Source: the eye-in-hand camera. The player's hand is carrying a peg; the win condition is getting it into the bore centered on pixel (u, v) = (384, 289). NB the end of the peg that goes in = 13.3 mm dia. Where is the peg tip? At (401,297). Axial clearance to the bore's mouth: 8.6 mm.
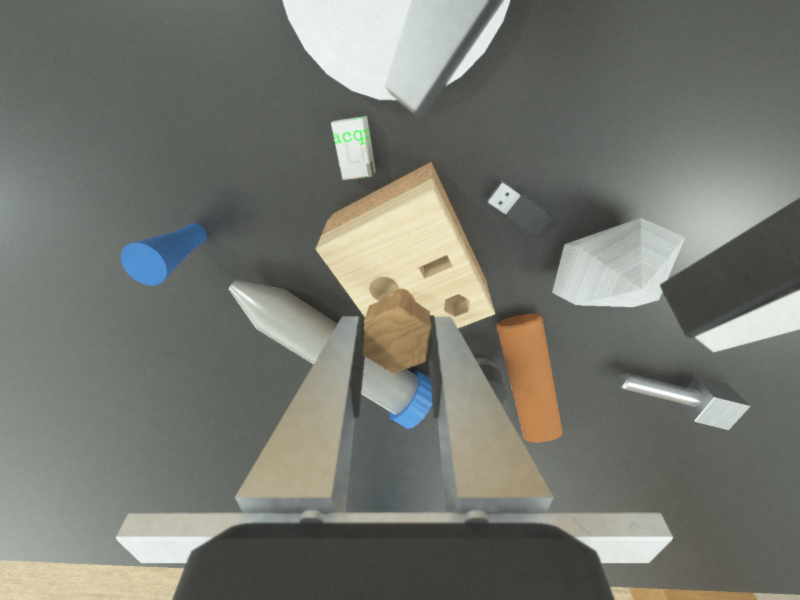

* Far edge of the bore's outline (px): (383,301)
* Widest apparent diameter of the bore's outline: 30 px
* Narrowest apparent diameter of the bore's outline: 25 px
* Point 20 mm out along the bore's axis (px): (381,314)
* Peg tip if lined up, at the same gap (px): (383,299)
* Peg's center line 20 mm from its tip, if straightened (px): (400,324)
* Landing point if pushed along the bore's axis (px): (401,287)
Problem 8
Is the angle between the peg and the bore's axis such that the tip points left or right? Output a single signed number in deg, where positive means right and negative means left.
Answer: +3
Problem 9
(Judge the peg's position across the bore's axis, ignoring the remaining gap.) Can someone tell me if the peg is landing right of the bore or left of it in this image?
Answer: It's landing right of it.
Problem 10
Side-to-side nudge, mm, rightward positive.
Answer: -9 mm
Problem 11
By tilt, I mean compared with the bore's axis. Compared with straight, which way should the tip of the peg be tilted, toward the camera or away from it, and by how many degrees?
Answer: Toward the camera, 13°
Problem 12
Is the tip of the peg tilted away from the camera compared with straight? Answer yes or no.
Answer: yes
